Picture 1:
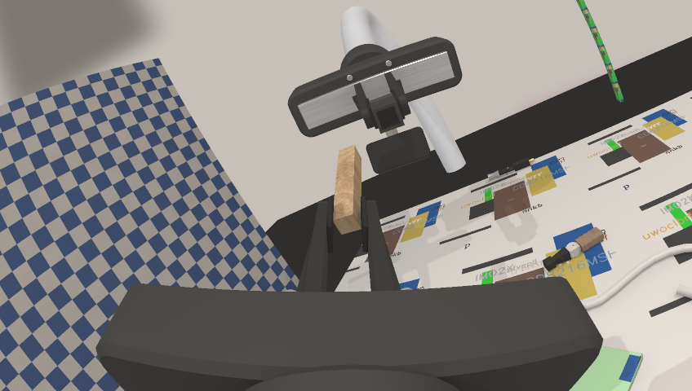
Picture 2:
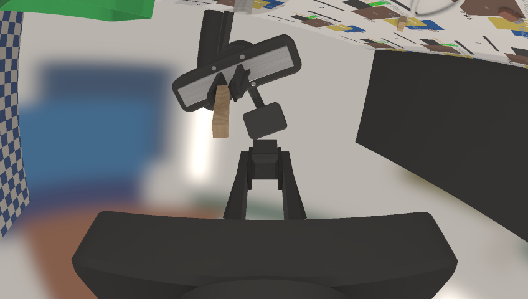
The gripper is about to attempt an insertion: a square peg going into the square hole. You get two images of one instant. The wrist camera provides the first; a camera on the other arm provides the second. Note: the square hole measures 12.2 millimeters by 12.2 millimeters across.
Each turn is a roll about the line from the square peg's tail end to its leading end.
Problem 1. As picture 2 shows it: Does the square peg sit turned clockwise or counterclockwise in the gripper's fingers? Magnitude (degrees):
Clockwise, 23°
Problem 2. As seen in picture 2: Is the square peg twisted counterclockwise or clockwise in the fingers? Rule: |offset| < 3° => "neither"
Clockwise
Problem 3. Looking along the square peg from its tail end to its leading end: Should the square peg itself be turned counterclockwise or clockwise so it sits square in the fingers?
Clockwise
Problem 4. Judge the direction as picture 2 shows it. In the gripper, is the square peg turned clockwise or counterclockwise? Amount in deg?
Clockwise, 23°
